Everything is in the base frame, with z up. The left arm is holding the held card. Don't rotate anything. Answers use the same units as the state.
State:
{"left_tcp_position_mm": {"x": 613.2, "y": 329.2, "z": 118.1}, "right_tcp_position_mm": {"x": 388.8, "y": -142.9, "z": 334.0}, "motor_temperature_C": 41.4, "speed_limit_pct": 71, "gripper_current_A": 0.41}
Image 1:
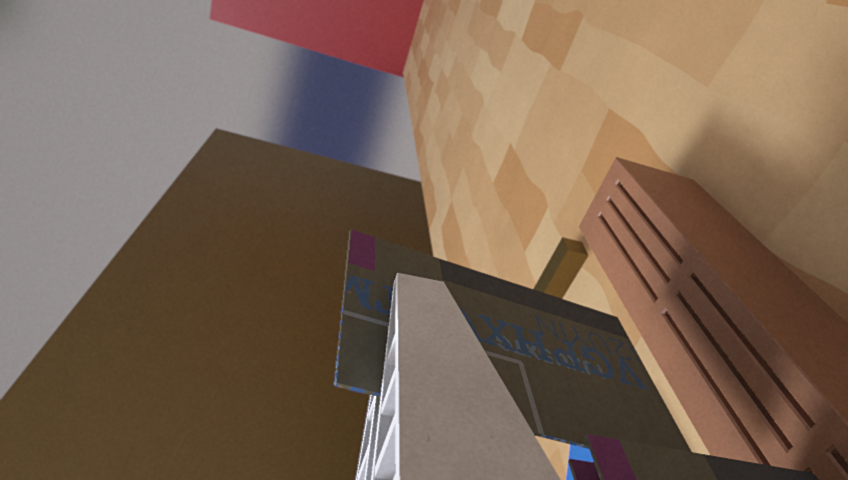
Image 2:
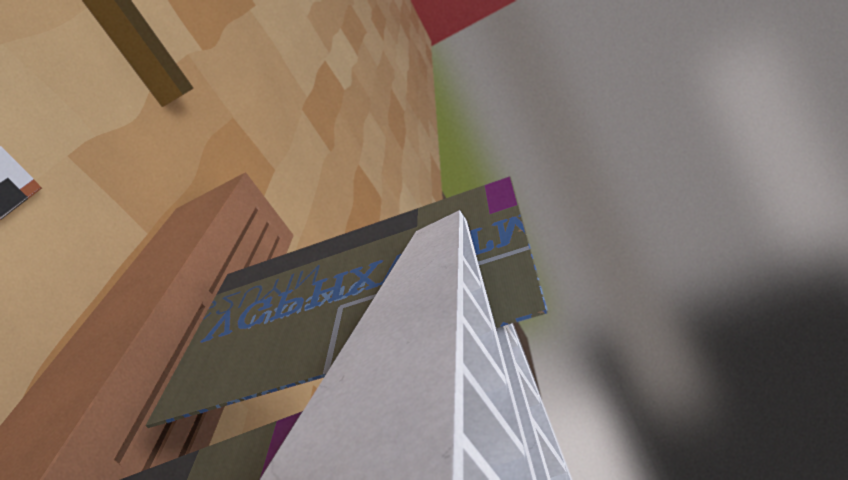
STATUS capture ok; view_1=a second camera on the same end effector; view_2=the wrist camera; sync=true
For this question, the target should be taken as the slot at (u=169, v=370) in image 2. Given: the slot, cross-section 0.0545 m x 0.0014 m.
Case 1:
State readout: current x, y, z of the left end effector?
{"x": 613.2, "y": 329.2, "z": 118.1}
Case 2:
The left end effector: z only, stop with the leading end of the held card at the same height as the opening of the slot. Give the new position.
{"x": 613.2, "y": 329.2, "z": 104.9}
